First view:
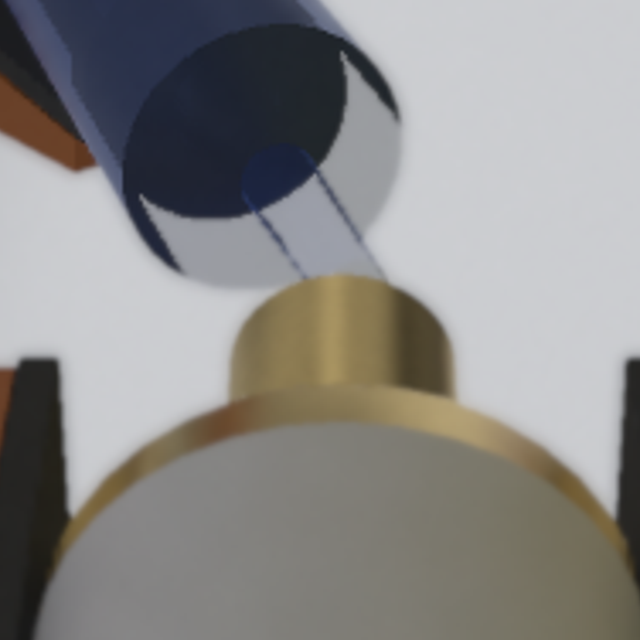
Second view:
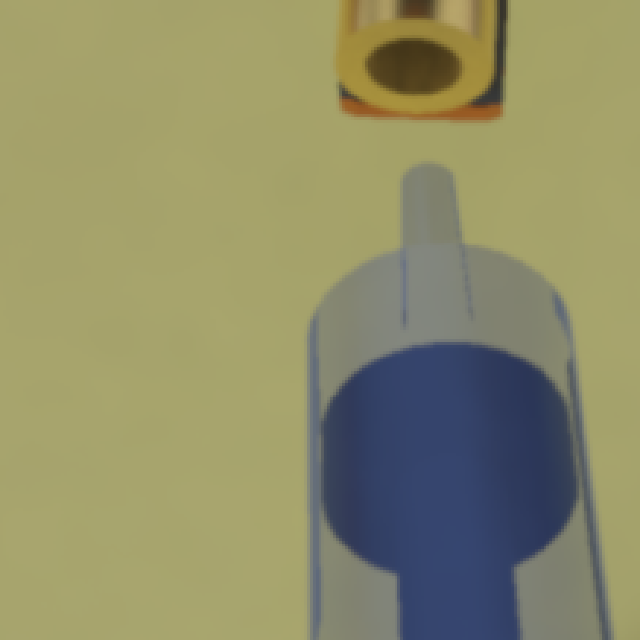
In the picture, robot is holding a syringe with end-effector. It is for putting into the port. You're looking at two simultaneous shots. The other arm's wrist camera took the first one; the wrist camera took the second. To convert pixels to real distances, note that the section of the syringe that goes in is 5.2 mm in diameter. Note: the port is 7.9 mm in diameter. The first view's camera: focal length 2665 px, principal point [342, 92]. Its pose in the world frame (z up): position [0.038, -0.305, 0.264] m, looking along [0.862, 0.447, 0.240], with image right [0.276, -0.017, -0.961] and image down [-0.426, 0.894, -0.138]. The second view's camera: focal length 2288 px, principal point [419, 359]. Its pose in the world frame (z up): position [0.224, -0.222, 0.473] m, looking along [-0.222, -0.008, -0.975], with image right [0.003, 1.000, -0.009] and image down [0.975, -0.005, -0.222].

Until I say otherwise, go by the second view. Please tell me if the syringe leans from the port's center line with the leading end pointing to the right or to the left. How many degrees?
4.1 degrees left
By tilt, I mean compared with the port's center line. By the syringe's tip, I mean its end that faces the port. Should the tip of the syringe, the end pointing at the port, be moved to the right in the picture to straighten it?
Yes
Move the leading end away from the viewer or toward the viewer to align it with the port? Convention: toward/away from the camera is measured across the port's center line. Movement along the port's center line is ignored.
Toward
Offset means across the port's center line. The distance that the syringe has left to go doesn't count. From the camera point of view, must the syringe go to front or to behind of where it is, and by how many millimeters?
To front, 0.8 mm
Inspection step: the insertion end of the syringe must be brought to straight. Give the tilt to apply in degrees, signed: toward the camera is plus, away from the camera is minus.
18.3°
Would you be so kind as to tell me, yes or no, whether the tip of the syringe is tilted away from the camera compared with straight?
Yes
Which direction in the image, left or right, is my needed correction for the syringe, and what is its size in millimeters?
Left, 1.6 mm
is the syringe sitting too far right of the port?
yes
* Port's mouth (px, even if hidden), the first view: [342, 370]
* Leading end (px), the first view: [355, 290]
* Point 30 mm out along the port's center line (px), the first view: [342, 109]
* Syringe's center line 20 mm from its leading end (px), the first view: [260, 154]
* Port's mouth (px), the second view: [413, 67]
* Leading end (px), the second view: [428, 182]
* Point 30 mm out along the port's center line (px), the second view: [396, 394]
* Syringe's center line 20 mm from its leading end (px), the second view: [440, 354]
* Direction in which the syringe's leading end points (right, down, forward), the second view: [-0.04, -0.68, 0.73]
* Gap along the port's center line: 10.5 mm
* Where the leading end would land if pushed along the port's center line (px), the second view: [433, 73]
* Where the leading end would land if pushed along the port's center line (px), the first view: [356, 393]
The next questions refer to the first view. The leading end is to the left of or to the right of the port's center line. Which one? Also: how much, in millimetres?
0.8 mm right
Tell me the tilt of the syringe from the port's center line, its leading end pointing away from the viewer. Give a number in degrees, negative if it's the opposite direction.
-4.7
